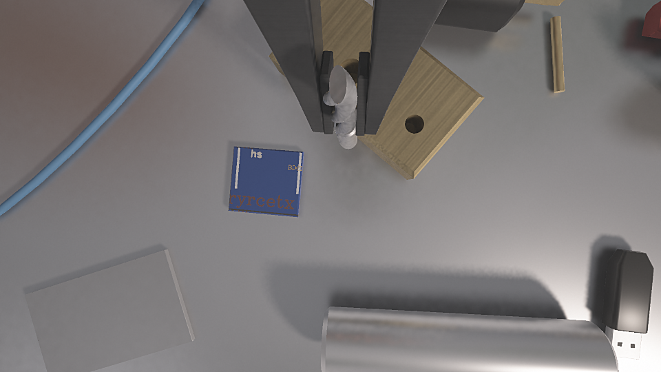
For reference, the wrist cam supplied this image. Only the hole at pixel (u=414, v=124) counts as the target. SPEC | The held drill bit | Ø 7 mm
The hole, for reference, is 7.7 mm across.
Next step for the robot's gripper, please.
Move the held drill bit 26.6 mm to the right and 7.2 mm toward the top of the picture. Then guide it straight in.
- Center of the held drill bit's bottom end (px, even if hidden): (348, 140)
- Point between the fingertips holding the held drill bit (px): (345, 123)
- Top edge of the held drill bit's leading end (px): (348, 133)
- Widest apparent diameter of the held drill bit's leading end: 14 px
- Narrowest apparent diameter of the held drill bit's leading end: 14 px
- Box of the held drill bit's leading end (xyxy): [341, 133, 355, 147]
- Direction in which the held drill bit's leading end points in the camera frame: [0.08, 0.00, 1.00]
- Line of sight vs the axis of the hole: 13.5°
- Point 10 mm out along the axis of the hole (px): (418, 119)

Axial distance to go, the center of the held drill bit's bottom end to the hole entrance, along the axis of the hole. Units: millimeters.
Hard to tell when looking along the axis: about 0 to 11 mm. A look from the side would help.
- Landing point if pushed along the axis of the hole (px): (348, 142)
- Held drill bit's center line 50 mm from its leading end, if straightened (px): (343, 113)
